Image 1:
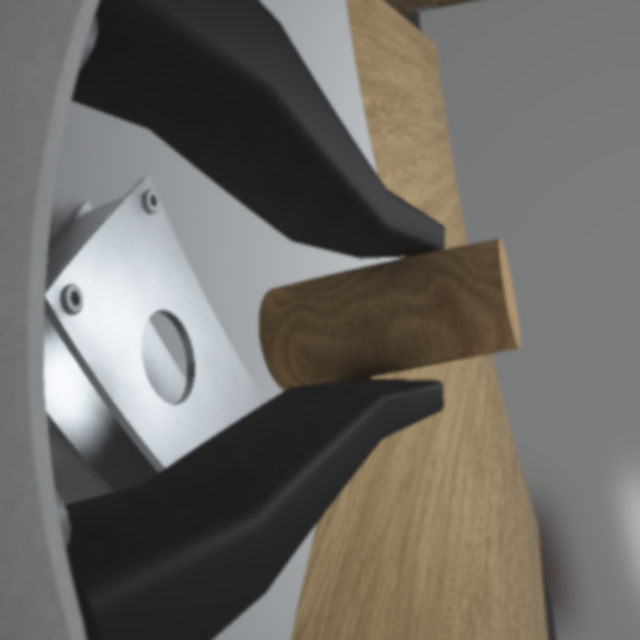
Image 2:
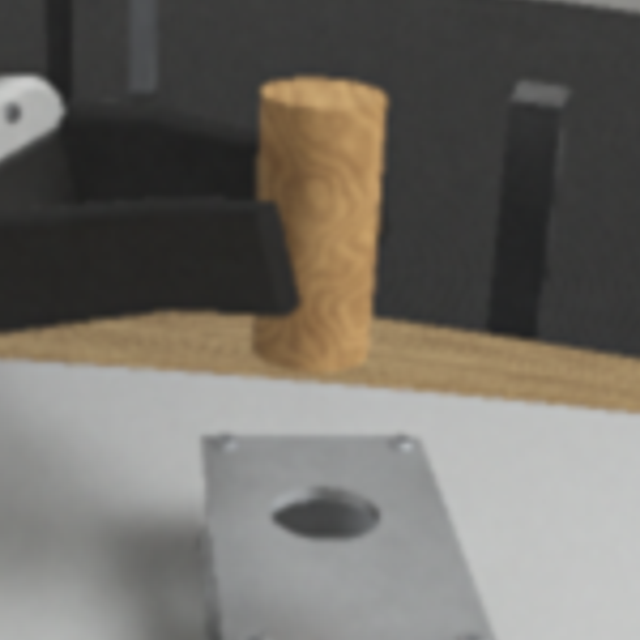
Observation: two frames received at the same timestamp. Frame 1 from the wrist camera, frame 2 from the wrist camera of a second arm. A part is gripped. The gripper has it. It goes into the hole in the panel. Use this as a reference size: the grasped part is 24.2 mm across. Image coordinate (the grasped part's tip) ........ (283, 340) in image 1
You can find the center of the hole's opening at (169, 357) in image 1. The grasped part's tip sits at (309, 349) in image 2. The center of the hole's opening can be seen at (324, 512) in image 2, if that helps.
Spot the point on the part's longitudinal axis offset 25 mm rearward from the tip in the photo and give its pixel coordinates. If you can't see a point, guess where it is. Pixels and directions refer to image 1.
(380, 319)

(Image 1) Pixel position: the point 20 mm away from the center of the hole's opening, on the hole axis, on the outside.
(228, 342)

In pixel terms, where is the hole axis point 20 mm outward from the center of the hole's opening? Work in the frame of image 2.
(330, 431)

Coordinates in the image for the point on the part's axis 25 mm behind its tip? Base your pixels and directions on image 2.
(316, 235)

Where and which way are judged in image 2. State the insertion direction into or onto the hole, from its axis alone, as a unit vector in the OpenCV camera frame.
[-0.03, 0.83, 0.56]

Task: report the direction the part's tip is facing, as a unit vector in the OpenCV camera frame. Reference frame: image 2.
[-0.03, 0.83, 0.56]

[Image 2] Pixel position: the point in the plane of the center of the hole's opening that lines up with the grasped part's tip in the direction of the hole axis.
(300, 511)

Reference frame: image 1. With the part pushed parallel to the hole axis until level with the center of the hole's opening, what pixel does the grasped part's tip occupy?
(161, 369)

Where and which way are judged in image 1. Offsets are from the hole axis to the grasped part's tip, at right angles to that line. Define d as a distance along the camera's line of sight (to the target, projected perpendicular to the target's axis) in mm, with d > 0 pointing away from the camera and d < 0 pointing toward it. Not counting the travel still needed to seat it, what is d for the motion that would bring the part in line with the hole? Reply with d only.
5
